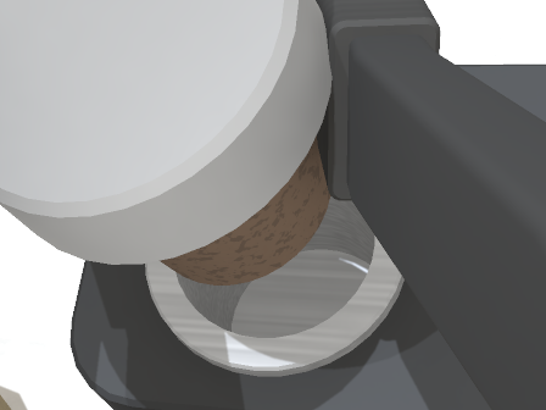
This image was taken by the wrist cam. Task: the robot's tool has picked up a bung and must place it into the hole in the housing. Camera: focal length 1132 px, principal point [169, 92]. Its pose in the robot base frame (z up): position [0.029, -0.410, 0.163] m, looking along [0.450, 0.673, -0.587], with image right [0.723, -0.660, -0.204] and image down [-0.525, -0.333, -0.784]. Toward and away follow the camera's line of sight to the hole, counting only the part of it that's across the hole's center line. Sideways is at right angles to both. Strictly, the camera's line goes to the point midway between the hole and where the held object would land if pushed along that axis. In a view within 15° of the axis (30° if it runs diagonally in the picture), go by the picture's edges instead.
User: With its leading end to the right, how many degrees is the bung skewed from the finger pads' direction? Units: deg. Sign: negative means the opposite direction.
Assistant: 21

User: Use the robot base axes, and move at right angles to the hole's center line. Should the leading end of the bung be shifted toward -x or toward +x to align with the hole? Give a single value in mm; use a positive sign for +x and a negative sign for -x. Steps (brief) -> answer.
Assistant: Move to the right ≈ 1.4 mm, along [0.87, -0.46, 0.18]
Move away from the viewer ≈ 1.9 mm, along [0.40, 0.87, 0.29]
x: 1.4 × 0.87 + 1.9 × 0.4 = 2.0 mm
Answer: 2.0

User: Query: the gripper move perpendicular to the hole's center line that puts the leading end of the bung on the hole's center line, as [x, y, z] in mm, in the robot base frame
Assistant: [2.0, 1.0, 0.8]

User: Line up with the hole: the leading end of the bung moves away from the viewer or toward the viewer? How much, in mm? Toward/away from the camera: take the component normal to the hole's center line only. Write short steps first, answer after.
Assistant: Leading end at [235, 190], hole at [271, 239]
Gap along the axis ≈ 18.8 mm
Pushed straight in, it lands at [268, 255]
Its miss has a component of 13.1 px toward the viewer
Scale that way ≈ 6.8 px/mm
Offset = 13.1 / 6.8 = 1.9 mm
Answer: 1.9 mm away

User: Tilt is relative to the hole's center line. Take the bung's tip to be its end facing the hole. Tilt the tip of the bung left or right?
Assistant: Left

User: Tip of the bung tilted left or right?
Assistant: Right

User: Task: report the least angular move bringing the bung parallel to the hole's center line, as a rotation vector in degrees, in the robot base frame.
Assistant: [5, 5, 2]

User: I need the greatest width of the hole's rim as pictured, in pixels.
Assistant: 205

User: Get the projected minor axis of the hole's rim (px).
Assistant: 183

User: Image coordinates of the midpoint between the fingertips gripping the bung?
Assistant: [143, 58]

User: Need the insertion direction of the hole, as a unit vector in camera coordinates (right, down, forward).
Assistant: [0.28, 0.53, 0.80]

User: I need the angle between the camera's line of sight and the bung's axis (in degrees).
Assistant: 34

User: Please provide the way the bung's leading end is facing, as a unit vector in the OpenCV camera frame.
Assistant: [0.40, 0.50, 0.77]

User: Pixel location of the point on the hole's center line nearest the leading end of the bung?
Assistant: [239, 173]

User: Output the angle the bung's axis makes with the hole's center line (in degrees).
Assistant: 7
